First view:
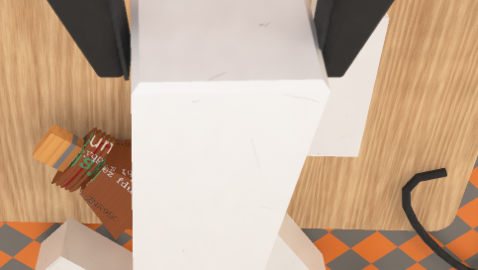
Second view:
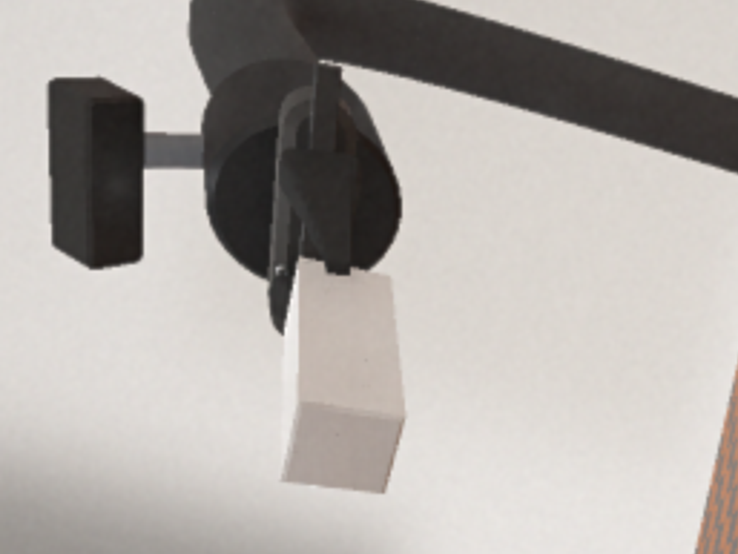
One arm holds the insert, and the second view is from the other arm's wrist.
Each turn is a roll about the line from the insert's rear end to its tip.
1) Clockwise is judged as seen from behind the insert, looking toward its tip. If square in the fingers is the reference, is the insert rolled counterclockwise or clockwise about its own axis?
Counterclockwise
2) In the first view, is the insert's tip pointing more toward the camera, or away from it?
Away
